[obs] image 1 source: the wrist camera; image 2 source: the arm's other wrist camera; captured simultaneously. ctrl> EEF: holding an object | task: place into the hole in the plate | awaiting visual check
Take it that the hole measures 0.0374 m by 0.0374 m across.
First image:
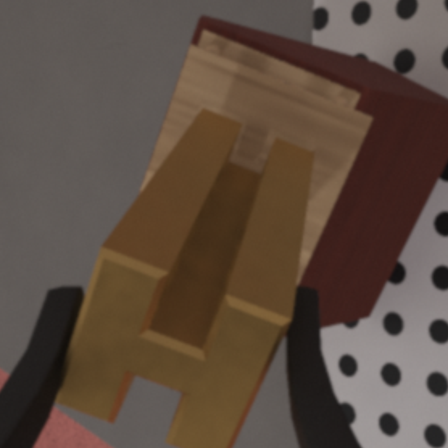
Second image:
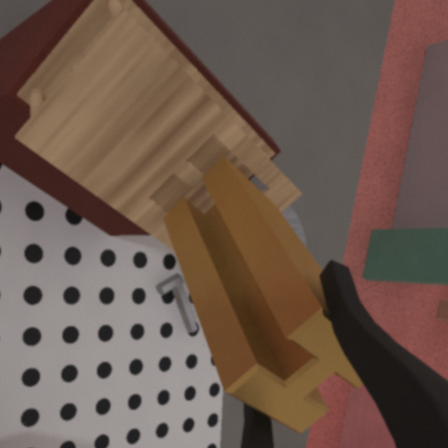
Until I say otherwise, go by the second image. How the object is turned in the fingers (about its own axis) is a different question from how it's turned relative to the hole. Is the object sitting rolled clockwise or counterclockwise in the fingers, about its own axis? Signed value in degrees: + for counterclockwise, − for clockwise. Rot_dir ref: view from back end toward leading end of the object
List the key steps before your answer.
Across its leading end, its midline runs from (194, 237) to (248, 183)
Square in the fingers, that would run from (205, 243) to (237, 176)
So it's rolled about 21° clockwise
Final answer: -21
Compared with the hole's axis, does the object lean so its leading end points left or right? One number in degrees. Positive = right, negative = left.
-2
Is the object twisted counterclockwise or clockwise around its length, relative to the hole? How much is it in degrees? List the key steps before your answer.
Across its leading end, its midline runs from (194, 237) to (248, 183)
Matched to the hole, that would run from (193, 237) to (248, 183)
So it's rolled about 0°
Final answer: 0°
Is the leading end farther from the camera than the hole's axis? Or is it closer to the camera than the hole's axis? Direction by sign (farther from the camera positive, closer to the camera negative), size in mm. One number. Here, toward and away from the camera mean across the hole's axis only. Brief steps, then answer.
The second image: leading end at (220, 211), hole at (210, 193)
The first image: leading end at (239, 181), hole at (238, 178)
Let g be the gap along the axis, d the offset away from the second image's camera, and s the offset to the right in the second image
s ≈ 1.0 mm
In the second image it looks 8.3 mm out along the axis: 0.55 g + 0.83 d = 8.3
In the first image it looks 0.9 mm out along the axis: 0.3 g - 0.81 d - 0.51 s = 0.9
Solving: g = 11.4 mm, d = 2.5 mm
Final answer: +2.5
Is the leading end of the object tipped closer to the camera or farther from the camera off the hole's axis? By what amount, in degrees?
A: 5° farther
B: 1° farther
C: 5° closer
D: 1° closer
A
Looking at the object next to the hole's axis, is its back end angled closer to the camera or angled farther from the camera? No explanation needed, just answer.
Closer
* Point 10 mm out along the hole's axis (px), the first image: (236, 187)
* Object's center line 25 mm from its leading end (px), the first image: (227, 212)
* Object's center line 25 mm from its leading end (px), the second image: (237, 241)
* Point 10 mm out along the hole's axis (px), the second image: (215, 205)
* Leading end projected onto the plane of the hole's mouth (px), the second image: (214, 196)
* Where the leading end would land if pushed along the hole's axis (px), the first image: (241, 170)
